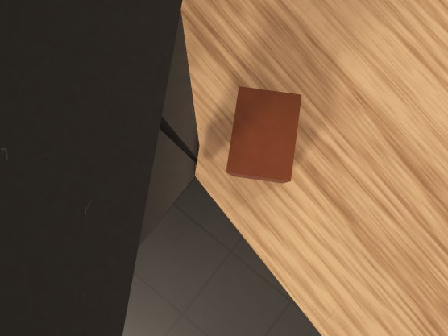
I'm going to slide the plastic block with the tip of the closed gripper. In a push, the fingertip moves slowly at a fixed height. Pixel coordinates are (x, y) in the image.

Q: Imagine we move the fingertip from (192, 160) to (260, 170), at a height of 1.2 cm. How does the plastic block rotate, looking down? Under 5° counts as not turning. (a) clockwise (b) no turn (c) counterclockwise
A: c
